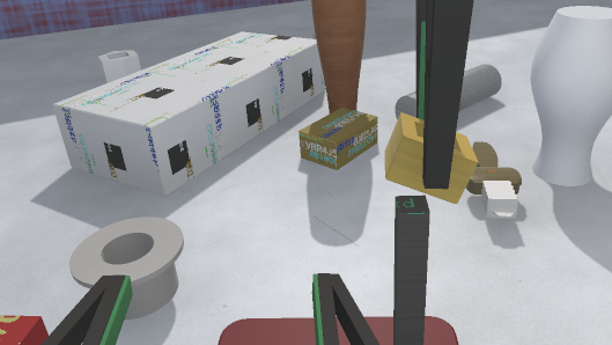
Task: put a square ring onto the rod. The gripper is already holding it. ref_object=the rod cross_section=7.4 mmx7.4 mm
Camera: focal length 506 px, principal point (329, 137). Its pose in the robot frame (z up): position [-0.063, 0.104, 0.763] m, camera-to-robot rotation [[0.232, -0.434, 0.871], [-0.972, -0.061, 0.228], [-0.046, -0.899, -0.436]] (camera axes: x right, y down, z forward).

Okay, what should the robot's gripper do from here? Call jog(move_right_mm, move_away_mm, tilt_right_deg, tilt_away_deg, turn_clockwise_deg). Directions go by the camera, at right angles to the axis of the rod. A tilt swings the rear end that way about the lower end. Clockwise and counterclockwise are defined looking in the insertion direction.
jog(-1.3, -2.3, -20, -8, -5)
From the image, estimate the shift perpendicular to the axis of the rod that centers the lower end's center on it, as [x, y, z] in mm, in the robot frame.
[-2.4, 1.2, 0.0]
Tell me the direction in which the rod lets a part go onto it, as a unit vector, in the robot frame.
[0.00, 0.00, -1.00]
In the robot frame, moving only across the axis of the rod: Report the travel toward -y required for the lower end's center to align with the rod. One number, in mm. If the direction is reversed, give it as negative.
-1.2
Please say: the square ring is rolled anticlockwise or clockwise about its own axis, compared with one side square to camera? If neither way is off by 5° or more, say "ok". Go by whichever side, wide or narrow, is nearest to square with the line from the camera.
anticlockwise
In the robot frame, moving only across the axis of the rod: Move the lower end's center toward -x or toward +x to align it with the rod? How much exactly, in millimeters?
2.4 mm -x
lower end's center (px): (418, 176)
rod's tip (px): (412, 204)
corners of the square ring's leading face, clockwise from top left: (384, 151), (448, 173), (457, 205), (384, 179)
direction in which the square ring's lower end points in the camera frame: [-0.32, 0.88, 0.35]
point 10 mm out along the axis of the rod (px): (413, 167)
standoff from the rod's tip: 6.3 mm
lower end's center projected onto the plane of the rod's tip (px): (417, 199)
